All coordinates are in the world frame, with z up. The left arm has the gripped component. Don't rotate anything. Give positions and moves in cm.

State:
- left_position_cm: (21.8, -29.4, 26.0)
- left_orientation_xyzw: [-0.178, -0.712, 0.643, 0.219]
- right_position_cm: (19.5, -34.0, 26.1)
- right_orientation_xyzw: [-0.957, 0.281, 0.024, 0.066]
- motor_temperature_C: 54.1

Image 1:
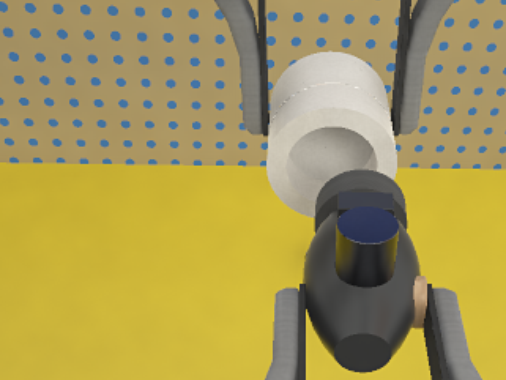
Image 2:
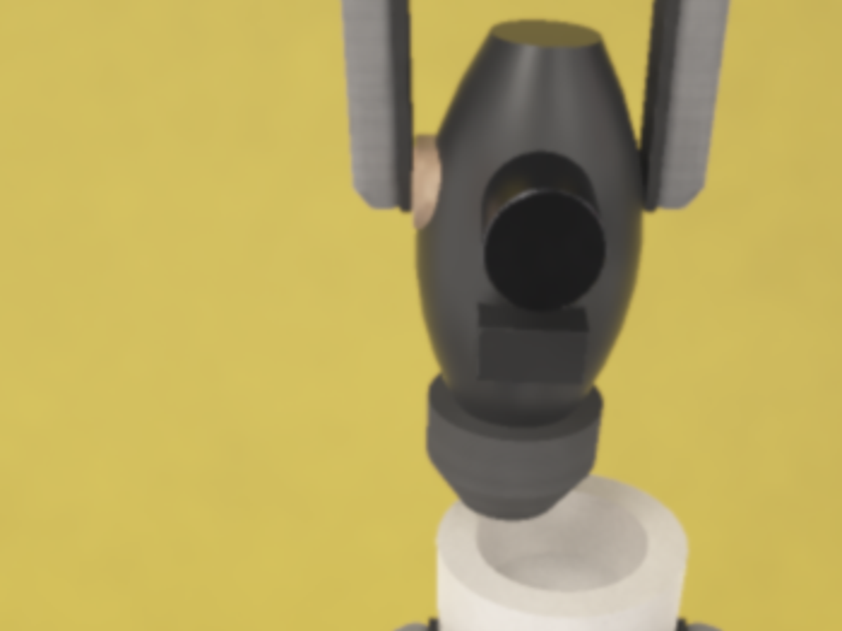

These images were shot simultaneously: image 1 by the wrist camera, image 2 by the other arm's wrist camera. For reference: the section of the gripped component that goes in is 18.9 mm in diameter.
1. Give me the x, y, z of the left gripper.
(21.8, -29.4, 26.0)
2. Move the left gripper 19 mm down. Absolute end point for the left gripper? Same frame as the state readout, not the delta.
(21.8, -29.4, 24.1)
